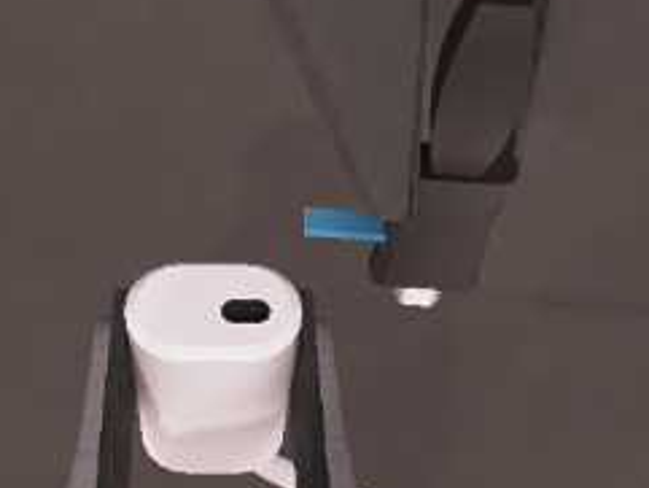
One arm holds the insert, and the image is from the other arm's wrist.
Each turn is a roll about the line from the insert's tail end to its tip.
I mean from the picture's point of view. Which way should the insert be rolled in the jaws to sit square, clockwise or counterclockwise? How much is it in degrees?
30° counterclockwise

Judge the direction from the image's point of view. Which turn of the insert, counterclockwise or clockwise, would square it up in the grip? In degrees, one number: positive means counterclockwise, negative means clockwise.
30
